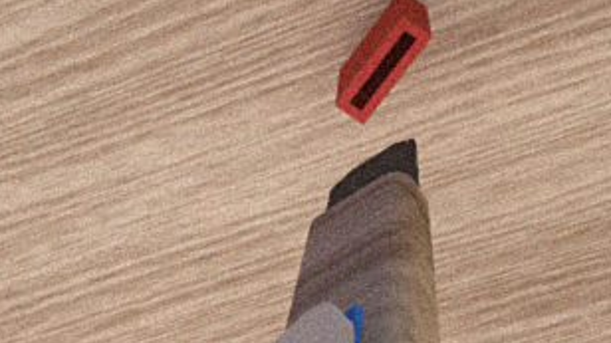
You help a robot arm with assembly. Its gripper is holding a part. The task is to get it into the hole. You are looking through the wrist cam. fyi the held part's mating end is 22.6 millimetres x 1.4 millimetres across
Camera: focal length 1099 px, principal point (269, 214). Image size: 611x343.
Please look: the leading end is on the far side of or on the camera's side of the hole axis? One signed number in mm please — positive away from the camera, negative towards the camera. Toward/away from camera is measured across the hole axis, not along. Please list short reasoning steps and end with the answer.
Leading end at (373, 157), hole at (382, 71)
Gap along the axis ≈ 46.8 mm
Pushed straight in, it lands at (375, 96)
Its miss has a component of 24.6 px away from the camera
Scale that way ≈ 3.5 px/mm
Offset = 24.6 / 3.5 = 7.0 mm
Answer: 7.0

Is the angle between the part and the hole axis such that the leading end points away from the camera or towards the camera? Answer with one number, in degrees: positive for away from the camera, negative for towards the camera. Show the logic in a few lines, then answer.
Leading end at (373, 157)
50 mm back along its center line: (368, 224)
If it were straight, that would be at (371, 249)
The difference has a component of 24.6 px towards the camera
At about 4.64 px/mm, that's 24.6 / 4.64 = 5.3 mm
Its rear end leans asin(5.3 / 50) = 6° that way, so its leading end points away from the camera
Answer: 6

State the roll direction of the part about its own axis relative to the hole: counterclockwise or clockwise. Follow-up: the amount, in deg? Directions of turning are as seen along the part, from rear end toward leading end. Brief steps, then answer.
Across its leading end, its midline runs from (353, 169) to (393, 145)
Matched to the hole, that would run from (359, 175) to (388, 139)
So it's rolled about 20° clockwise
Answer: 20° clockwise

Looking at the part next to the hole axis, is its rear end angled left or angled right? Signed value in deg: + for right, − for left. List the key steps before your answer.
Leading end at (373, 157)
50 mm back along its center line: (368, 224)
If it were straight, that would be at (371, 249)
The difference has a component of 3.9 px left
At about 5.15 px/mm, that's 3.9 / 5.15 = 0.8 mm
Its rear end leans asin(0.8 / 50) = 1° that way, so its leading end points right
Answer: -1

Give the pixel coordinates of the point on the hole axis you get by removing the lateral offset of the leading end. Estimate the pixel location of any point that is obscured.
(382, 129)
